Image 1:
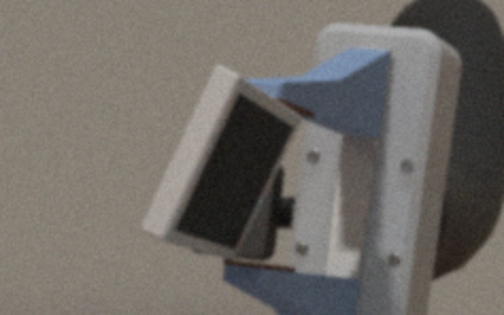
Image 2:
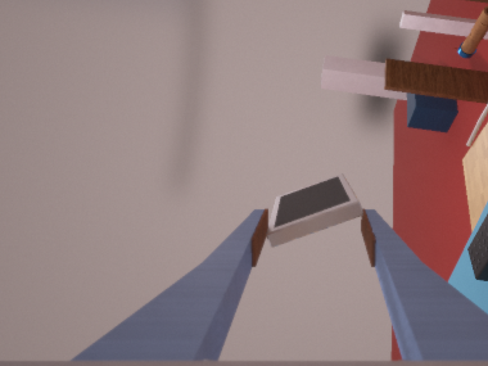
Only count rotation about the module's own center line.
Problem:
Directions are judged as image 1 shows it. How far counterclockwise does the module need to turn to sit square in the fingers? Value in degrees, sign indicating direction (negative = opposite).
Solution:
+19
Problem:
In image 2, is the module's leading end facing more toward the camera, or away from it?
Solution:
Away
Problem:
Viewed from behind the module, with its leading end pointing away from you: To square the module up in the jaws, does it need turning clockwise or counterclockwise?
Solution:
Clockwise
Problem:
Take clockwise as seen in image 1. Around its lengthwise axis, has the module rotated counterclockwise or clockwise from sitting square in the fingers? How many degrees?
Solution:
Clockwise, 19°
